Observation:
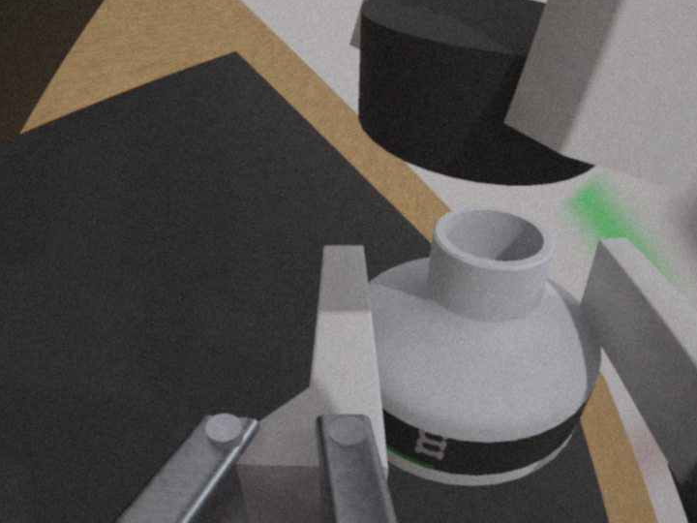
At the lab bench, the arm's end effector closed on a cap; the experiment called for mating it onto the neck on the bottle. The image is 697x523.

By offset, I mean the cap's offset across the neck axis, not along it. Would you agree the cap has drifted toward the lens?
Yes

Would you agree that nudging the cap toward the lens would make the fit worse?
Yes

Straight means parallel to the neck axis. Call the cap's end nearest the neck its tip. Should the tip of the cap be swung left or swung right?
It should be swung right.

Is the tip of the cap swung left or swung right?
It's swung left.

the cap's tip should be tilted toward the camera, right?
yes

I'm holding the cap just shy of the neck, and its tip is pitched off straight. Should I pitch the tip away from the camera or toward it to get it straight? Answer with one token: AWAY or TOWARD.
TOWARD

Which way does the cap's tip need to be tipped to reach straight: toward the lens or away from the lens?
Toward the lens, by 6°.

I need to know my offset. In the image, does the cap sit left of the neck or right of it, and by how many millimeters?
Left of it, 4.1 mm

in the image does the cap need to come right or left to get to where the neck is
right
